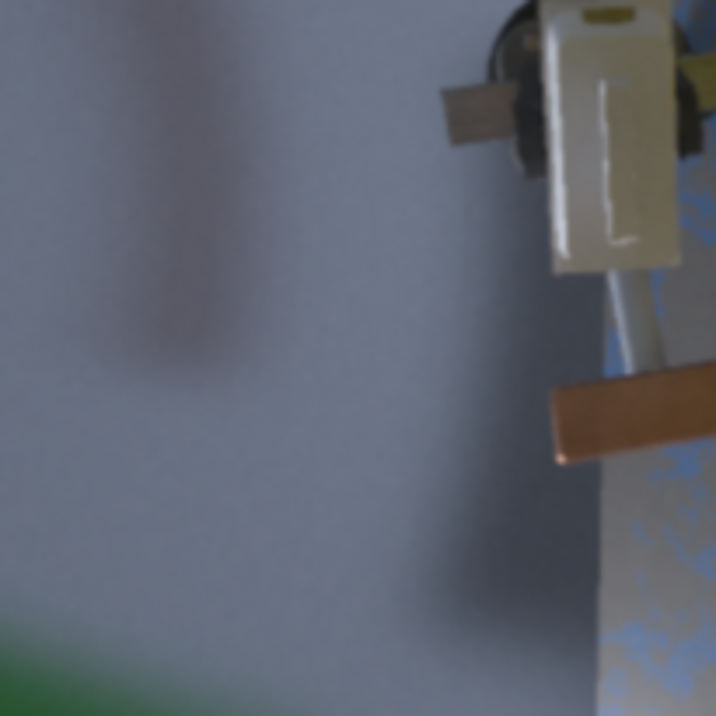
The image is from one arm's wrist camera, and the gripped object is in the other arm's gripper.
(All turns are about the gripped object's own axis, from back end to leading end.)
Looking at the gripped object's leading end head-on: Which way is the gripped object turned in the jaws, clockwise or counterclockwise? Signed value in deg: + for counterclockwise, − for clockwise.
-6
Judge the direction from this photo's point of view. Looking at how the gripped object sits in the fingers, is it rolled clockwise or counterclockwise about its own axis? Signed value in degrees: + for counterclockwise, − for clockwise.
-6
